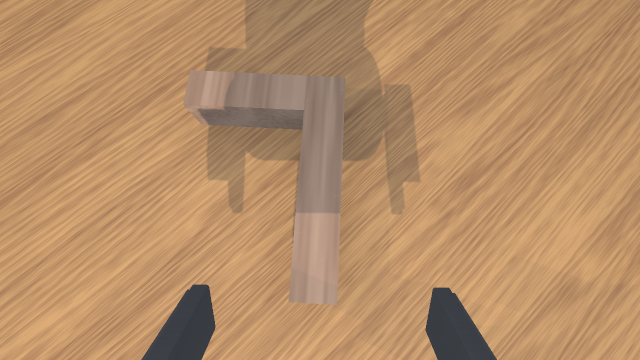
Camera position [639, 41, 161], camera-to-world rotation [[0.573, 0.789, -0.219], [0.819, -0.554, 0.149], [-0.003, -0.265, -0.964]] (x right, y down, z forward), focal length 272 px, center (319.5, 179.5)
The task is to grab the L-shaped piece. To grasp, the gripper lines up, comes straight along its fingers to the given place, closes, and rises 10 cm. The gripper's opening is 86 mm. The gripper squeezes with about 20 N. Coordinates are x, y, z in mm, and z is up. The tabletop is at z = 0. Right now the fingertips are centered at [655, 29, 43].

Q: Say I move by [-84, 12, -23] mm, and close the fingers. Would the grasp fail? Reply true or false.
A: true

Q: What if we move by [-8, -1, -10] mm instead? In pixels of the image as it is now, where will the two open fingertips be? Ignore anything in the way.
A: [210, 288] and [405, 290]
